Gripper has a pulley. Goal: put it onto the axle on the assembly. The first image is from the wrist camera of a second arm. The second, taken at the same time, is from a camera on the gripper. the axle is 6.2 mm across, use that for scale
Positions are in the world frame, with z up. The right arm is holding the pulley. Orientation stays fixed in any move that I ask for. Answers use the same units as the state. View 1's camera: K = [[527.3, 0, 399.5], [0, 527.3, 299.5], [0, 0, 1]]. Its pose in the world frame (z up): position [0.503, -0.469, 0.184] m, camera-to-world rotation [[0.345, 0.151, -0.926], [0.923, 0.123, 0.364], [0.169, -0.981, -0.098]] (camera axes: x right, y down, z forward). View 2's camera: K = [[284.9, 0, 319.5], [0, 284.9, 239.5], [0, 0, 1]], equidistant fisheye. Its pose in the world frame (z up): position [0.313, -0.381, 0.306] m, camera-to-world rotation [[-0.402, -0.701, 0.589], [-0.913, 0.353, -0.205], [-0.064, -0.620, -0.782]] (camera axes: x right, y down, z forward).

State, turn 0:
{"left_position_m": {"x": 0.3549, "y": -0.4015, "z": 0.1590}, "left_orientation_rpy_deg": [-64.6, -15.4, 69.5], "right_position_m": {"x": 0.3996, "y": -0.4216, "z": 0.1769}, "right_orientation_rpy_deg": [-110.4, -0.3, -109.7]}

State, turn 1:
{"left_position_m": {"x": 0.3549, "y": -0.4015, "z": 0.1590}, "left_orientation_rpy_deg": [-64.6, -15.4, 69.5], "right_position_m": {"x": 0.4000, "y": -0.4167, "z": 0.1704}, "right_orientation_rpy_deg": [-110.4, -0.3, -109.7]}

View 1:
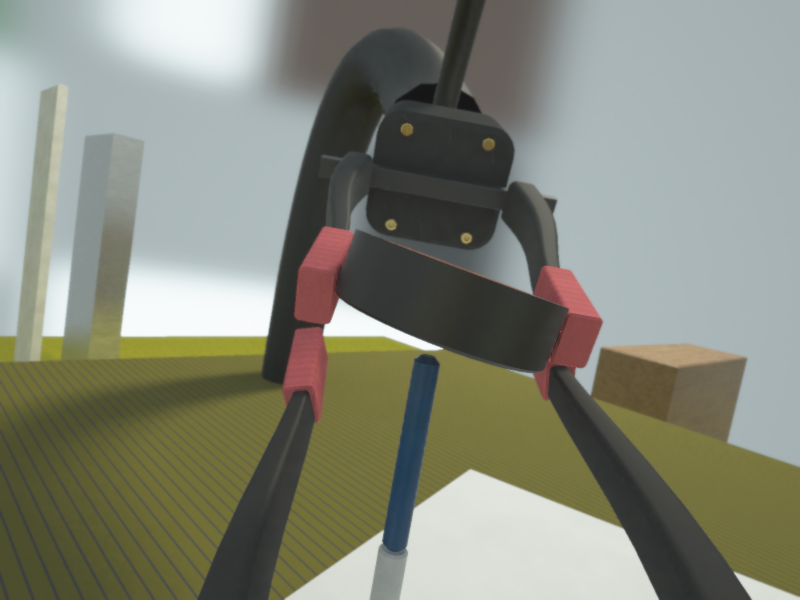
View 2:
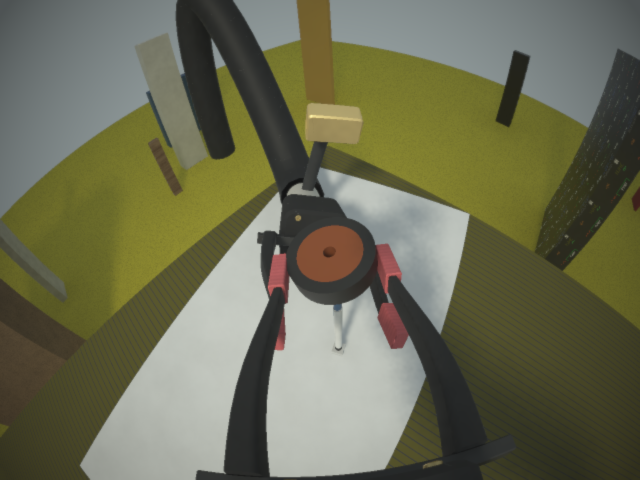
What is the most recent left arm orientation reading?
[-64.6, -15.4, 69.5]
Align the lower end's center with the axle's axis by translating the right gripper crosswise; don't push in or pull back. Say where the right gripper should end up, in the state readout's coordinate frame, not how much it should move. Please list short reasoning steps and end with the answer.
Now at {"x": 0.4000, "y": -0.4167, "z": 0.1704}
Move by {"x": -0.0016, "y": -0.0003, "z": 0.0000}
x: 0.4000 - 0.0016 = 0.3984
y: -0.4167 - 0.0003 = -0.4170
z: 0.1704 + 0.0000 = 0.1704
Answer: {"x": 0.3984, "y": -0.4170, "z": 0.1704}
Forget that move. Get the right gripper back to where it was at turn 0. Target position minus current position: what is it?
{"x": -0.0004, "y": -0.0049, "z": 0.0065}
